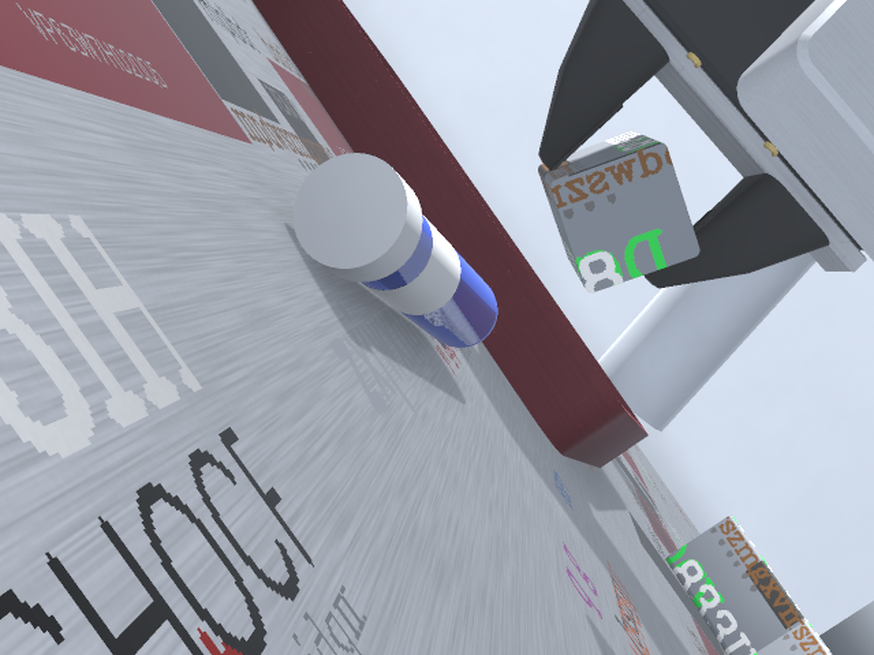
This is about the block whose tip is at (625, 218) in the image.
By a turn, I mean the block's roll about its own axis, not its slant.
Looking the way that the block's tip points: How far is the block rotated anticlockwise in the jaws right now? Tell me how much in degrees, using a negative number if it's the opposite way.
23

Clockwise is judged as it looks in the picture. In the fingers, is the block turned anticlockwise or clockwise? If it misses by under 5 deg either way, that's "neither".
clockwise

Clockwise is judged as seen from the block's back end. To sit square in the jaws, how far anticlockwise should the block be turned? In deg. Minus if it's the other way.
-23

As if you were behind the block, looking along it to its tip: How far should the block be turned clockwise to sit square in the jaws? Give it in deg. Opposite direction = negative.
23
